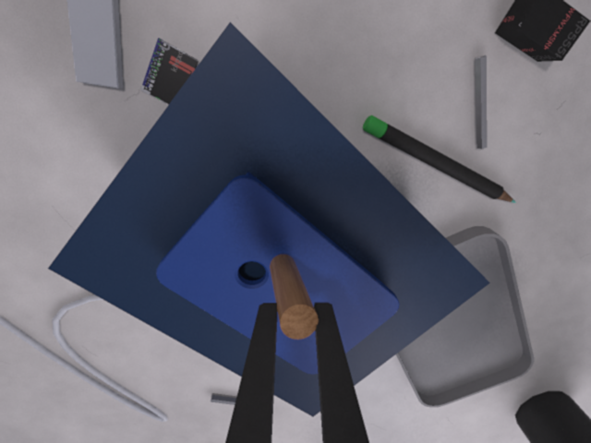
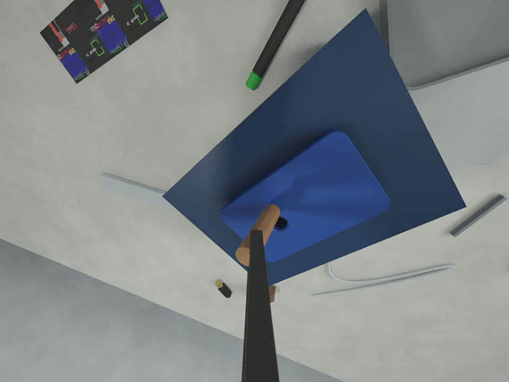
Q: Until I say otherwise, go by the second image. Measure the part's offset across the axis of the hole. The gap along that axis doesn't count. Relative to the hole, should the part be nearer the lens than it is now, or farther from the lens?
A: Farther

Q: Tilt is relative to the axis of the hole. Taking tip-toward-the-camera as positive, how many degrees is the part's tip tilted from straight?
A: -5 degrees

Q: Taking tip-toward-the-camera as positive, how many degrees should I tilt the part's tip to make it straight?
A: 5 degrees

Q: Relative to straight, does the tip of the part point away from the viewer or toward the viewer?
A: away

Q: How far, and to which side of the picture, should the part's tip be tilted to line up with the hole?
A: 12° to the left

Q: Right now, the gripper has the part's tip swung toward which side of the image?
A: Right

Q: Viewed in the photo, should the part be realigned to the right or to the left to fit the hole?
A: Right

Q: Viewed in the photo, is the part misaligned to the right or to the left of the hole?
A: Left
